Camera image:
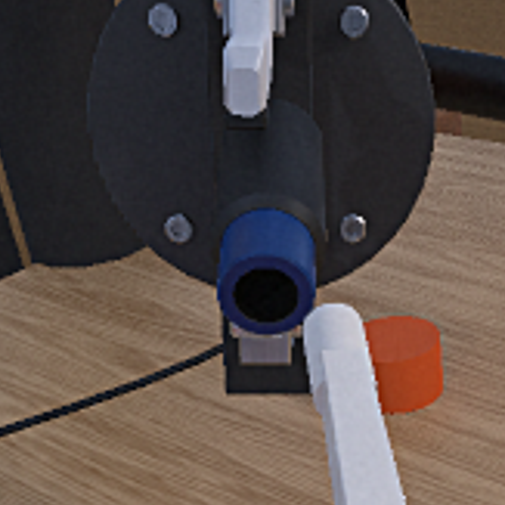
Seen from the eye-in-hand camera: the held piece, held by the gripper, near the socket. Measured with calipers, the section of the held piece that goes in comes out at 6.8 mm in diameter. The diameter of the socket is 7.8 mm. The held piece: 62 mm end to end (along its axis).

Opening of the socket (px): [266, 296]
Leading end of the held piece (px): [332, 326]
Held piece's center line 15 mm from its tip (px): [349, 414]
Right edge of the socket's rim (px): [298, 296]
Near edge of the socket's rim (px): [265, 268]
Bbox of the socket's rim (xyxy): [234, 268, 297, 323]
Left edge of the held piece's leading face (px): [301, 328]
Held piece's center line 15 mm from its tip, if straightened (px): [334, 410]
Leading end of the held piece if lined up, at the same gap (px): [263, 352]
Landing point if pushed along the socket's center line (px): [330, 271]
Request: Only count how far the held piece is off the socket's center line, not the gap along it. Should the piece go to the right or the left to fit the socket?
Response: It should go to the left.
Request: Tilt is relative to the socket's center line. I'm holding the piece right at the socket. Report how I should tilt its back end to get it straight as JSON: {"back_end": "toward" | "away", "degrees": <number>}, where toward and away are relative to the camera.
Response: {"back_end": "toward", "degrees": 3}
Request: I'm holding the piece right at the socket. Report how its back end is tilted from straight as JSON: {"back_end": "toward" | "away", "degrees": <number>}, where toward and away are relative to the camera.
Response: {"back_end": "away", "degrees": 3}
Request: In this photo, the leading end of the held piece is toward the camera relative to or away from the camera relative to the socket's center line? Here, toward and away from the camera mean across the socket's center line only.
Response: Toward
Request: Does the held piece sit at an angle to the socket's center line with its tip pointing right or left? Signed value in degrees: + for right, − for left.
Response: -6
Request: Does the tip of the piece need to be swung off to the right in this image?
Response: Yes.
